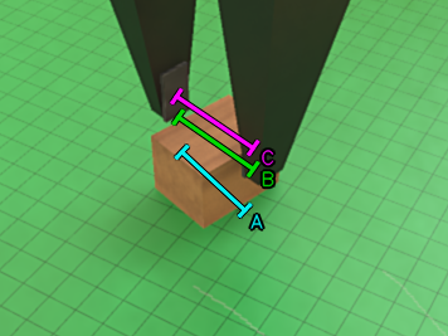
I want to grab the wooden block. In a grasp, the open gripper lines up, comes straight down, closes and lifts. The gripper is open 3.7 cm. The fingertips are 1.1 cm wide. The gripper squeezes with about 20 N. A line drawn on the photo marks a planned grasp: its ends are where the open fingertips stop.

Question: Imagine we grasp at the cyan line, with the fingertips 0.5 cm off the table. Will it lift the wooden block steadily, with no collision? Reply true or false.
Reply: true
